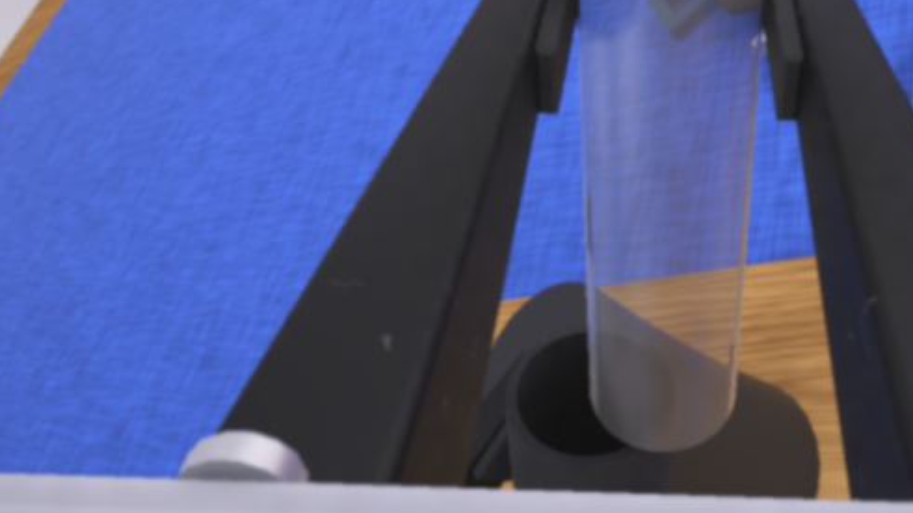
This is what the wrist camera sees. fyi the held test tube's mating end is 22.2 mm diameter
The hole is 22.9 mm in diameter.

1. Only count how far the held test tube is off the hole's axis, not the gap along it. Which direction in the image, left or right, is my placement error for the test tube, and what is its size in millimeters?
Right, 11.2 mm
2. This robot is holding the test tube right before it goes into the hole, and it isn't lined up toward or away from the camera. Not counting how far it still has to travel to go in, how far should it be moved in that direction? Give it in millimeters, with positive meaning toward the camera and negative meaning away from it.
-1.8 mm
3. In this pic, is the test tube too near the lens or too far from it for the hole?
Too near
